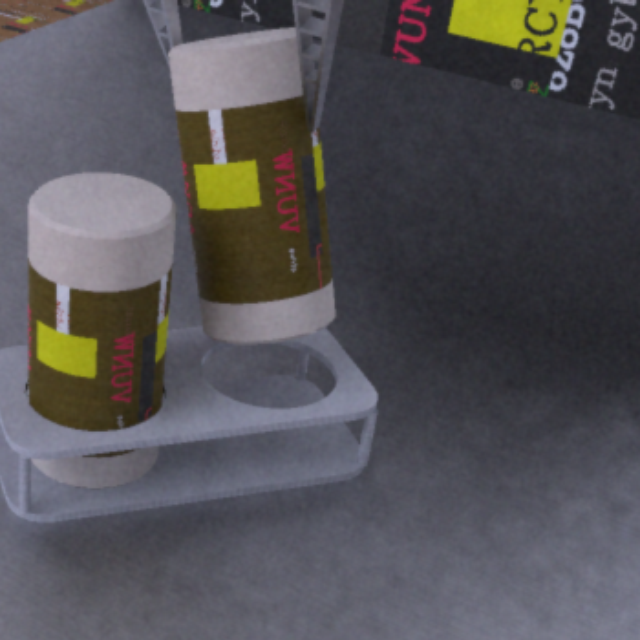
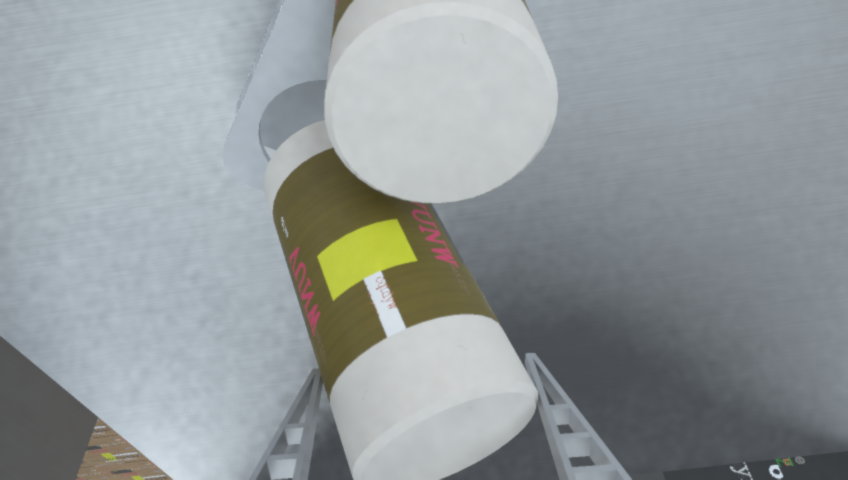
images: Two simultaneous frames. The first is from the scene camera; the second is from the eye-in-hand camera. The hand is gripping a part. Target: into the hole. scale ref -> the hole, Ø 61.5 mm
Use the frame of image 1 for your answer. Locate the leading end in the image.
(269, 325)

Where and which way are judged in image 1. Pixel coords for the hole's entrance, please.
(269, 370)

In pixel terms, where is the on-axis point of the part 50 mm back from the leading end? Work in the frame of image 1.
(257, 214)

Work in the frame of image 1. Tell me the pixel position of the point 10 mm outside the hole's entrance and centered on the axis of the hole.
(271, 351)

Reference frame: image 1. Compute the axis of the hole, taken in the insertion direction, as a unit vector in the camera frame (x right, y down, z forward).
[-0.04, 0.81, 0.58]

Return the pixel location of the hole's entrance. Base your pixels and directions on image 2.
(329, 141)

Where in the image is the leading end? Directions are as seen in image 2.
(334, 173)

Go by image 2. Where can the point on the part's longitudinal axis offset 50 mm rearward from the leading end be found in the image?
(371, 260)

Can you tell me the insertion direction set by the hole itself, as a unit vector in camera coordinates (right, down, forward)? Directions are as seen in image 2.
[-0.06, -0.72, 0.69]

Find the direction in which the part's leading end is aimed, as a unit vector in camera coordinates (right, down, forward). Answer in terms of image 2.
[-0.37, -0.71, 0.60]

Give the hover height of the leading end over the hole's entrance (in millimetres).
22.1 mm

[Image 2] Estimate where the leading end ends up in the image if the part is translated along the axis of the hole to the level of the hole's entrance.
(336, 141)

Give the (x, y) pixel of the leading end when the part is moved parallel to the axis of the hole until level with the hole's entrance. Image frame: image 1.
(263, 367)

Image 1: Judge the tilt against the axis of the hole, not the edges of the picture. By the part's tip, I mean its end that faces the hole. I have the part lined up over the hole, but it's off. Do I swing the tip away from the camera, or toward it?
Away from the camera.

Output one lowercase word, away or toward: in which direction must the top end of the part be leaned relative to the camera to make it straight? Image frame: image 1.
toward

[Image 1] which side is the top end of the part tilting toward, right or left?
left

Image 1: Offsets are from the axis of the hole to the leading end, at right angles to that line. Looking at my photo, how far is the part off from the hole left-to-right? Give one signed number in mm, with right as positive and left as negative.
-2.6 mm

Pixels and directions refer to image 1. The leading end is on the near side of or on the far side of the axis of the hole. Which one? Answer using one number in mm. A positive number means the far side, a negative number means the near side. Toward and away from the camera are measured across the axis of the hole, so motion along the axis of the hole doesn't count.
+1.7

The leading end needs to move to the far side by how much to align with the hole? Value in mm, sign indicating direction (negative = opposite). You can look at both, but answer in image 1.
-1.7
